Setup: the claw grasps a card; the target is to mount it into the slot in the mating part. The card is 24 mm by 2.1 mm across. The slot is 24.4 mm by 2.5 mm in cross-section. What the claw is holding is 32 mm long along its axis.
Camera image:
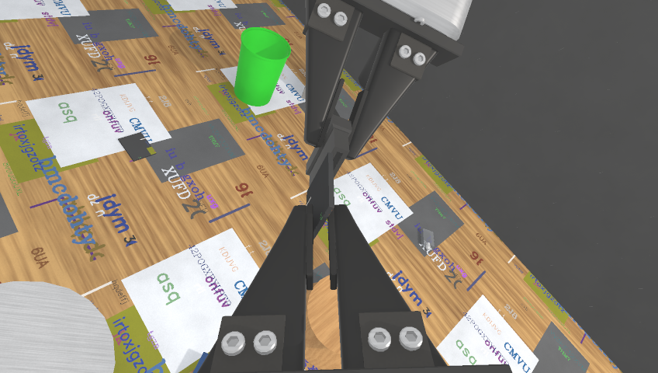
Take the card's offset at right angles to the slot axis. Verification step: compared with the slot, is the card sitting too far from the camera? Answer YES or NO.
NO
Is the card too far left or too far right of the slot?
left
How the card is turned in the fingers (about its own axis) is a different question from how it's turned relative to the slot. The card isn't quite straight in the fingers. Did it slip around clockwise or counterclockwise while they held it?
It slipped around clockwise, 24 degrees.
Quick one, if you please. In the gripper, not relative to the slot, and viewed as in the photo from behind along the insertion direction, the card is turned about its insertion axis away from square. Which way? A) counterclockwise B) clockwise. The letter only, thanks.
B
